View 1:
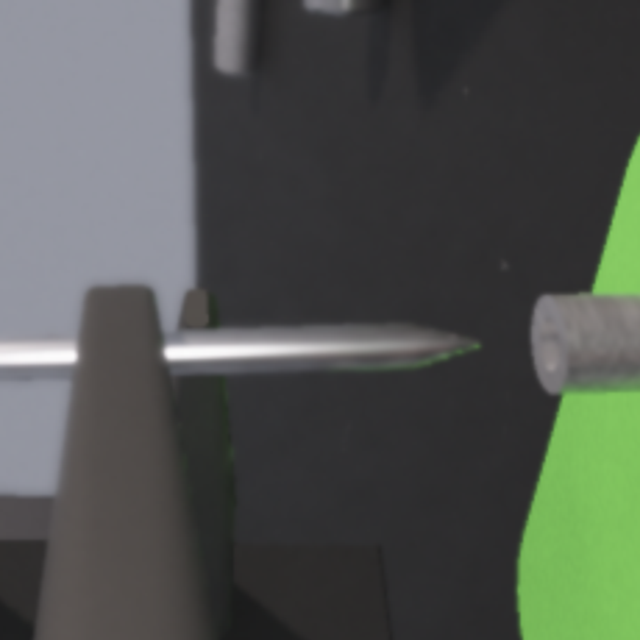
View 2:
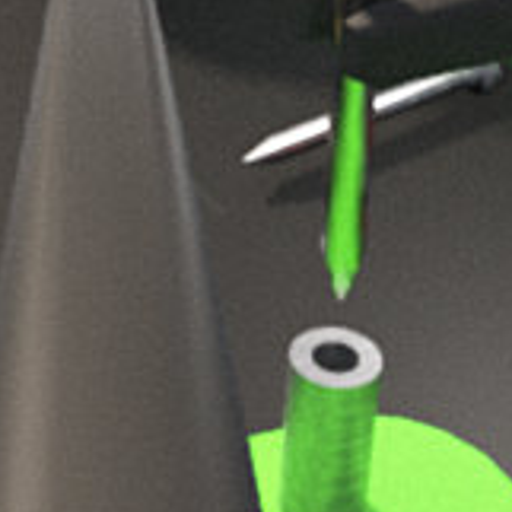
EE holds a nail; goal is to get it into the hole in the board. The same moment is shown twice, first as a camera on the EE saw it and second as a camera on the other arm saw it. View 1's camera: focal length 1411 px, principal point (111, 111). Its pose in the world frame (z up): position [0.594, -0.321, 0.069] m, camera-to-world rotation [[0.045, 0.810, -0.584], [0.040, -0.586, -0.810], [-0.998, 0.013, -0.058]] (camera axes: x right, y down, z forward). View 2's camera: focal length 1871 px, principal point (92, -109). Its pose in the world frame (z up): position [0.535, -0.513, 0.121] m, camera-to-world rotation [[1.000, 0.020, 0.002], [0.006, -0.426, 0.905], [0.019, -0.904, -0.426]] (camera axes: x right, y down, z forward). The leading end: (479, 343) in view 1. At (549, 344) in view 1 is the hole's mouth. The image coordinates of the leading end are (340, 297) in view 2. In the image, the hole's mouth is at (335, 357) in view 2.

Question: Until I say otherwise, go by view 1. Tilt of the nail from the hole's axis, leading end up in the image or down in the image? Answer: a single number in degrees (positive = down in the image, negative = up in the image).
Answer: -1
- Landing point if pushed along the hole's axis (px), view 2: (335, 353)
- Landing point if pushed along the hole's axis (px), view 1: (551, 341)
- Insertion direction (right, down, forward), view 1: [1.00, -0.01, 0.06]
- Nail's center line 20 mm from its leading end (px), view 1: (178, 353)

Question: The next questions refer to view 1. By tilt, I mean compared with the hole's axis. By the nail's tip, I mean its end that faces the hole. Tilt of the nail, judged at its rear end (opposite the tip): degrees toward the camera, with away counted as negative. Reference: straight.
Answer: -7°

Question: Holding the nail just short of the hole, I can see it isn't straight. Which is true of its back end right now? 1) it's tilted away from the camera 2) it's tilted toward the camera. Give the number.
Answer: 1
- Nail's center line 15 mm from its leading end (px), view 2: (350, 130)

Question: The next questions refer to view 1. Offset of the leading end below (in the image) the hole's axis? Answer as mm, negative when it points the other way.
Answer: -0.2

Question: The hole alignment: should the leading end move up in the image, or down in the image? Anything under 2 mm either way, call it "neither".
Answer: neither
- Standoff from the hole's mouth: 4.9 mm
